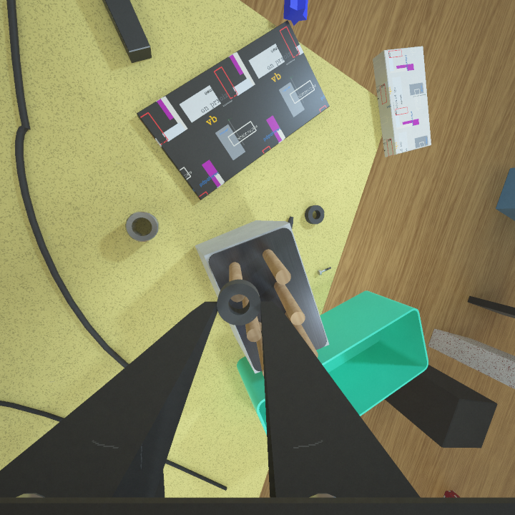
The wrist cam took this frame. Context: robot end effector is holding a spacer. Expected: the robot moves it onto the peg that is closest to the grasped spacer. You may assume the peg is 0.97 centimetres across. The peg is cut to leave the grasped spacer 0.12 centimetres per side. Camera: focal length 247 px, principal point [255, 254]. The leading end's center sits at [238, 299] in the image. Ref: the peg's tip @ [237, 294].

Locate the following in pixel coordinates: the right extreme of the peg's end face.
[245, 293]

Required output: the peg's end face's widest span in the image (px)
16

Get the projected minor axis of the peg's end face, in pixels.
14

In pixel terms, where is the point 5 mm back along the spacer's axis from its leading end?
[238, 302]

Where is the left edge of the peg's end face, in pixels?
[229, 295]

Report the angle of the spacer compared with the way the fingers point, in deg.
4

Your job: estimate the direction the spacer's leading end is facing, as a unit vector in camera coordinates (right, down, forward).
[-0.07, -0.16, 0.99]

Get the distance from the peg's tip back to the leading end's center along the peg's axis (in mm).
7.5

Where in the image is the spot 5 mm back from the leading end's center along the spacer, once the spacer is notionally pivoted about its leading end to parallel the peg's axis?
[239, 302]

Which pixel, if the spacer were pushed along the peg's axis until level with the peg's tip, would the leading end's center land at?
[238, 294]

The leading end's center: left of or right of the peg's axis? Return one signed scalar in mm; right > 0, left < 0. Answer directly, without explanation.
0.6
